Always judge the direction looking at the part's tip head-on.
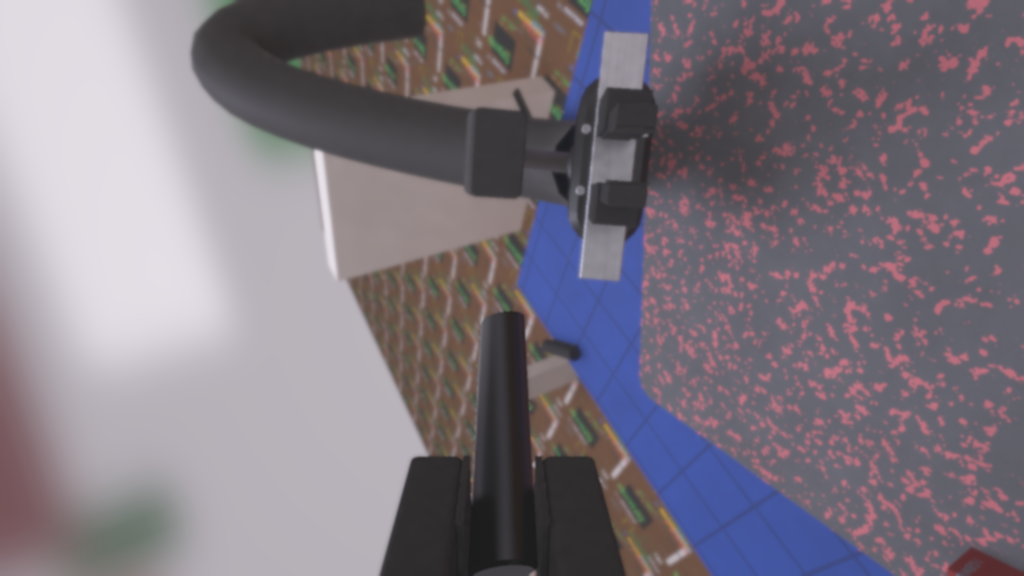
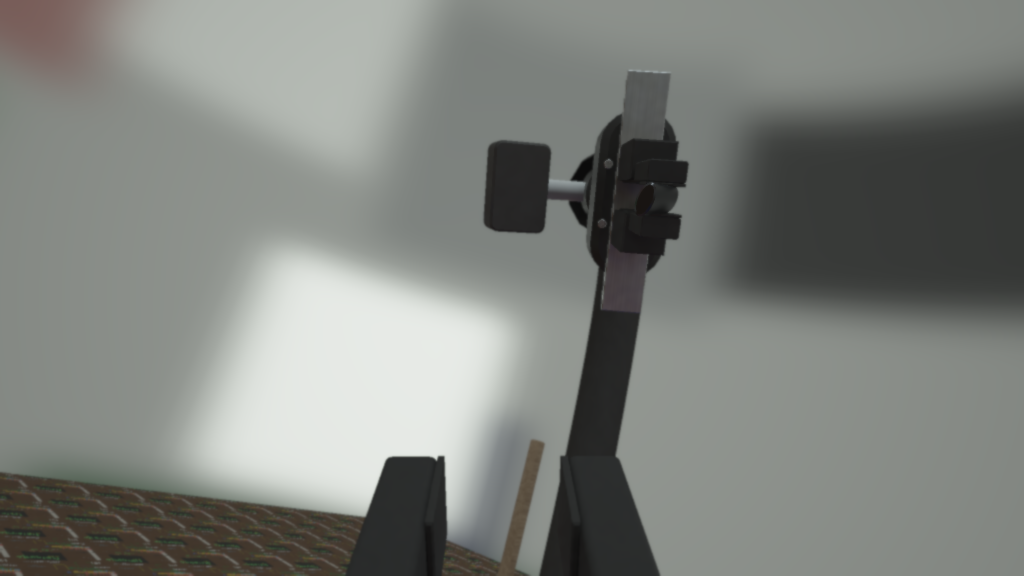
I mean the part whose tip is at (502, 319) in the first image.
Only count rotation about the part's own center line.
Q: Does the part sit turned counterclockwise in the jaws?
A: no
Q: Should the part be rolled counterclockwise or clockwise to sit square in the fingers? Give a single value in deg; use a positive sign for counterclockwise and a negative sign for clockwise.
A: +16.6
